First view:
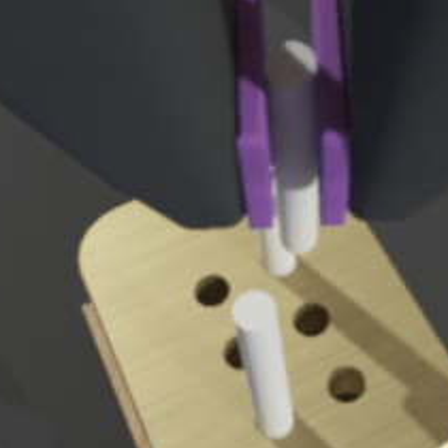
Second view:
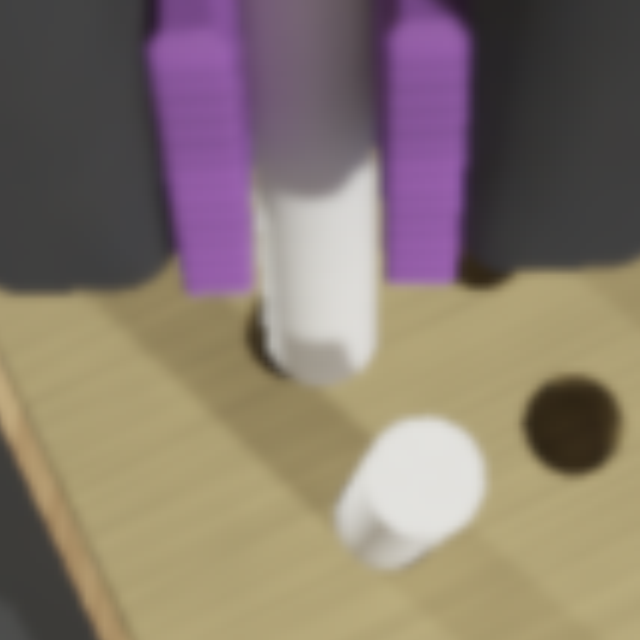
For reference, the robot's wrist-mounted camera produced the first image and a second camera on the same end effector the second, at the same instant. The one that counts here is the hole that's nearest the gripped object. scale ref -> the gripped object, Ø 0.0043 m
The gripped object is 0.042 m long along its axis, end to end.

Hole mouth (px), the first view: (311, 319)
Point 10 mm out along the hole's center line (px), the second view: (300, 303)
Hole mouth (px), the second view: (295, 329)
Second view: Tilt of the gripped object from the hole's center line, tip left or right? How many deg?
3° right
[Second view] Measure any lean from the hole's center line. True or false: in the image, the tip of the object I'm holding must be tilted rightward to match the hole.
False
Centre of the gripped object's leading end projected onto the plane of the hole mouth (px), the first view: (305, 304)
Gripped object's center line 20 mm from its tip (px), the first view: (294, 168)
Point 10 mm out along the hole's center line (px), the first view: (306, 279)
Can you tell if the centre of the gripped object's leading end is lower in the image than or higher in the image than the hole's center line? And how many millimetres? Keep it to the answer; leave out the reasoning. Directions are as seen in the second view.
2.0 mm lower
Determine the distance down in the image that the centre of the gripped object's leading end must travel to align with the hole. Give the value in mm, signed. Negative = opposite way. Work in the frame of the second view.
-2.0
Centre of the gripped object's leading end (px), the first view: (297, 235)
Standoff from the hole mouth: 16.4 mm
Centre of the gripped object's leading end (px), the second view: (321, 334)
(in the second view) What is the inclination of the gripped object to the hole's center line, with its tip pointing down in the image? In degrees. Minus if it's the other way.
12
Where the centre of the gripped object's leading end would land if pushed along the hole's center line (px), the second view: (310, 374)
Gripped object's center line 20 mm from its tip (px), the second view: (312, 150)
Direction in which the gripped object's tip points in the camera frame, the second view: [0.02, 0.47, 0.88]
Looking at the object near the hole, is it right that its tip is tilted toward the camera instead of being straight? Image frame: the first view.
No
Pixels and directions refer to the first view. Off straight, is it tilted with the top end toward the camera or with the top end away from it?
Top toward
